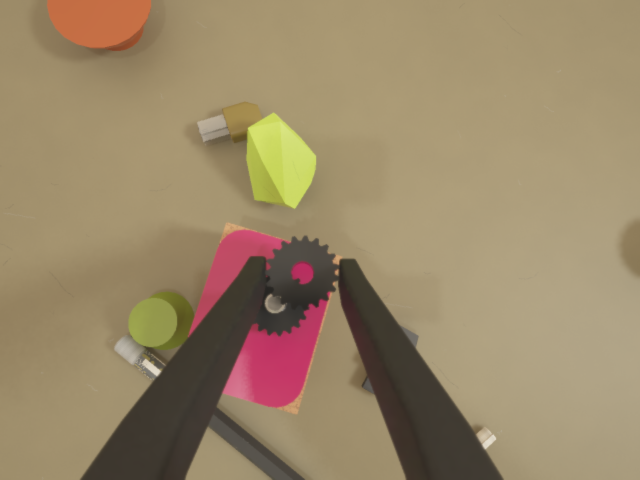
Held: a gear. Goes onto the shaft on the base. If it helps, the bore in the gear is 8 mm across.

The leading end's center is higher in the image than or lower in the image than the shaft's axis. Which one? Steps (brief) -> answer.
Leading end at (302, 274), shaft at (275, 303)
Gap along the axis ≈ 1.3 mm
Pushed straight on, it lands at (302, 274)
Its miss has a component of 28.7 px up in the image
Scale that way ≈ 2.68 px/mm
Offset = 28.7 / 2.68 = 10.7 mm
Answer: Higher
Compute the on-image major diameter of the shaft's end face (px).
16 px
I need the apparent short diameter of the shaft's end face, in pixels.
15 px
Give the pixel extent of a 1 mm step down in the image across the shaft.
2.7
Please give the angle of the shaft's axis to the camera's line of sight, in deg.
3°
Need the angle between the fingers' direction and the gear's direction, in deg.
27°
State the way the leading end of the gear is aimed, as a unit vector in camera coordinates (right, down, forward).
[-0.04, 0.14, 0.99]
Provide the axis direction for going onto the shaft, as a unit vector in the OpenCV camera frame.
[-0.04, 0.14, 0.99]
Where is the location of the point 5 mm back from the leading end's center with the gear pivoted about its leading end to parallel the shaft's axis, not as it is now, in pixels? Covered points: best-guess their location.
(302, 273)
